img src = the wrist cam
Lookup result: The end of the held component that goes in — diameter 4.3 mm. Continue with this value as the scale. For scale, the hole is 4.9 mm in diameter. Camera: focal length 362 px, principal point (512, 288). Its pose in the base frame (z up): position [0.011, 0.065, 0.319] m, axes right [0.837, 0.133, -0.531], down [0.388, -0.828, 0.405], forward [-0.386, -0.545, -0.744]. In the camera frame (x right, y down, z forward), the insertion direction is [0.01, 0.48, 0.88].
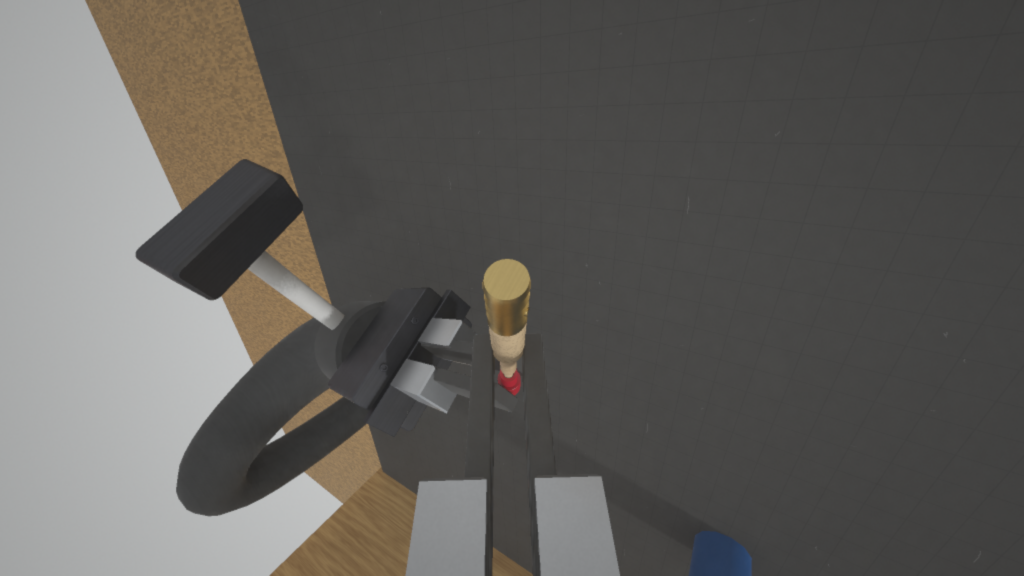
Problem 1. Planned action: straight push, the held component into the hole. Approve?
Yes. It's lined up and straight, so slide it straight in.

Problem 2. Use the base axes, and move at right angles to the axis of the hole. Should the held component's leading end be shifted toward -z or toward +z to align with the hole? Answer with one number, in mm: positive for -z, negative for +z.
0.1

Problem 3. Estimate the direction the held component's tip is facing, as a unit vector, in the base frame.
[-0.17, -0.87, -0.47]

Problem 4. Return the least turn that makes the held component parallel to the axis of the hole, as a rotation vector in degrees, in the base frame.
[0, -1, 1]

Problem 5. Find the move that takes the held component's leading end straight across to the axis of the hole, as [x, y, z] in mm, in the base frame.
[-0.1, 0.1, -0.1]
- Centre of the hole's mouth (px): (508, 372)
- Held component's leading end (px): (508, 373)
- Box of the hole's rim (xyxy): [503, 367, 513, 378]
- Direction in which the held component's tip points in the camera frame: [0.00, 0.46, 0.89]
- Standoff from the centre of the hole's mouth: 0.2 mm
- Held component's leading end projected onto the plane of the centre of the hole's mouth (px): (508, 373)
